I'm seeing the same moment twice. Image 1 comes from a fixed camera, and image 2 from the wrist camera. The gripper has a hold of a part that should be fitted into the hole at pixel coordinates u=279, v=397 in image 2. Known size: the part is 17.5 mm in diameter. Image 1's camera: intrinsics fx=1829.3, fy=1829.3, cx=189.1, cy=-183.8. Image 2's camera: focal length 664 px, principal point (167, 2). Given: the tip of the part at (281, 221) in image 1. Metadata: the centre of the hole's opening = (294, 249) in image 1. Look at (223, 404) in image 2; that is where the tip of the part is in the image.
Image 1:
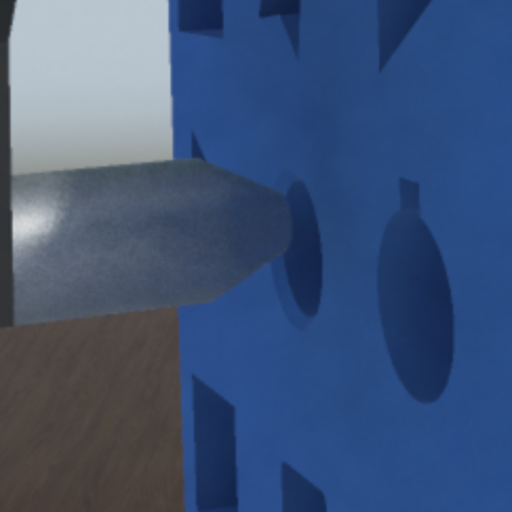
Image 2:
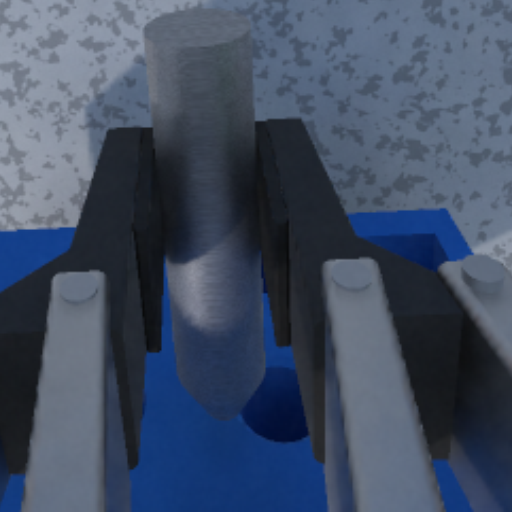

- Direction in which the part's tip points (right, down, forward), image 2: [0.08, 0.94, 0.32]
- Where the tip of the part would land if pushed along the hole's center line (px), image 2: (224, 425)
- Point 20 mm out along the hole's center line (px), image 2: (278, 323)

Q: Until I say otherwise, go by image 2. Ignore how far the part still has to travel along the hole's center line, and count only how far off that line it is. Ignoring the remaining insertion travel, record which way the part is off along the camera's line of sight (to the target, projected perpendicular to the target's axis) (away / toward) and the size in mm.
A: Toward, 6.6 mm

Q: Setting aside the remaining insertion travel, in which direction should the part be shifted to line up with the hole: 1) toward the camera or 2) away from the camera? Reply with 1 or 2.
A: 2
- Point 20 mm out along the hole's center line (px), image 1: (148, 262)
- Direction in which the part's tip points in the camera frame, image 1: [0.95, -0.03, 0.30]
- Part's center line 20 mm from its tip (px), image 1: (127, 237)

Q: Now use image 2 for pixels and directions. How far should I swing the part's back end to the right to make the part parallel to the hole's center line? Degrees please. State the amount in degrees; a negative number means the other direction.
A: 0

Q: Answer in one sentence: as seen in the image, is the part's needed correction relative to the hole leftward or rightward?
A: Its needed correction is rightward.

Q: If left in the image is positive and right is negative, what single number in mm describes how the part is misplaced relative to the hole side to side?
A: +11.6 mm

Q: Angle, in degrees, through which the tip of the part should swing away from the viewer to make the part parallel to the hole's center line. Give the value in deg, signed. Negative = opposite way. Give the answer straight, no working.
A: 1
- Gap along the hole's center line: 5.8 mm
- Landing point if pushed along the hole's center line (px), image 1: (325, 217)
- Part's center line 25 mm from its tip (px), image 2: (216, 304)
